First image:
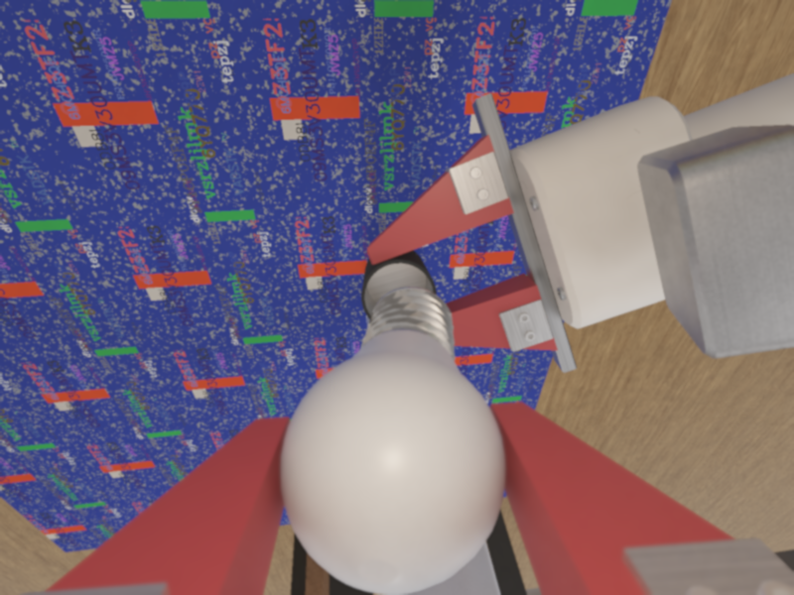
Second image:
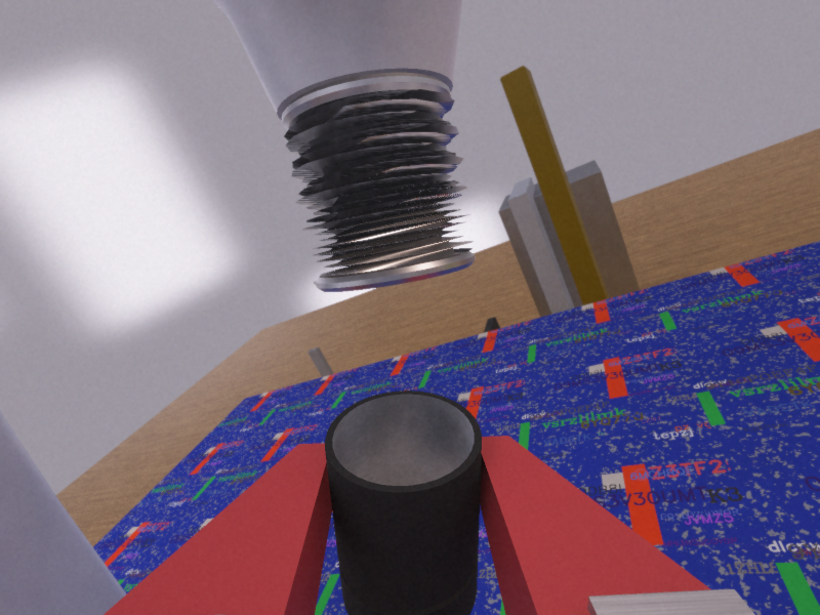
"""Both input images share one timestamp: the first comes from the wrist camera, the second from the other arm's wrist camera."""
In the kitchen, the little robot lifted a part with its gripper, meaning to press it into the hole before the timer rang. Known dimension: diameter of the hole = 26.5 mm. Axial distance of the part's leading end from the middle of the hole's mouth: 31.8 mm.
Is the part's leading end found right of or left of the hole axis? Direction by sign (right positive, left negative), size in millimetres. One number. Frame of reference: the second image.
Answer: 0
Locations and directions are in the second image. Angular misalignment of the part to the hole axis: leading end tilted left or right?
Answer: right
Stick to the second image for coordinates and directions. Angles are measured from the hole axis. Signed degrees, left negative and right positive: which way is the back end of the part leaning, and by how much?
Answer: -7.5°
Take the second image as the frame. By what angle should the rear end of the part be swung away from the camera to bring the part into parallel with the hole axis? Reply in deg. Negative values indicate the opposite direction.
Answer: -12.0
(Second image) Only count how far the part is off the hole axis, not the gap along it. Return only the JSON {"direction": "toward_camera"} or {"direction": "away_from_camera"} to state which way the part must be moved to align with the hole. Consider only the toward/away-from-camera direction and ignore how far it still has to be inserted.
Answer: {"direction": "away_from_camera"}
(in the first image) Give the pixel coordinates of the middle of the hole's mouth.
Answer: x=399, y=297
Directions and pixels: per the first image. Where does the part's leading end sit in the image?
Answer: x=411, y=321
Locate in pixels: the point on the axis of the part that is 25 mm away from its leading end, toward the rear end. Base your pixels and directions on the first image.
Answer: x=405, y=370
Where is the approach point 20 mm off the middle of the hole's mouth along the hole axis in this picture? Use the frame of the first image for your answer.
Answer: x=402, y=313
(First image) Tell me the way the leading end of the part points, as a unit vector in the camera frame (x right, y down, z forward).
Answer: [0.10, -0.44, 0.89]
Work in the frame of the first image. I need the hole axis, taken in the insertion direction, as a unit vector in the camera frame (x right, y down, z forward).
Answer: [-0.04, -0.25, 0.97]
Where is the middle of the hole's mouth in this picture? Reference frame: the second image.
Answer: x=403, y=433
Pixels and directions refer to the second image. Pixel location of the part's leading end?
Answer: x=396, y=276
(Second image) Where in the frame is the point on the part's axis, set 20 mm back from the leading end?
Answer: x=373, y=145
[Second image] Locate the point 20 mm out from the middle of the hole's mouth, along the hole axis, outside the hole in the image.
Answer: x=399, y=336
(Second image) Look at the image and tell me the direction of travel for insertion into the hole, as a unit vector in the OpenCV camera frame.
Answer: [0.03, 0.94, 0.35]
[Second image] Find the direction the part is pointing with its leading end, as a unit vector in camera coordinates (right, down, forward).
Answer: [0.17, 0.97, 0.15]
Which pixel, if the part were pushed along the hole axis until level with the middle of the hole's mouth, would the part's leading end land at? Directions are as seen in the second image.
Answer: x=403, y=442
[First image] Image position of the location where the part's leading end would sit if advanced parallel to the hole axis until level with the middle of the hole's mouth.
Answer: x=405, y=294
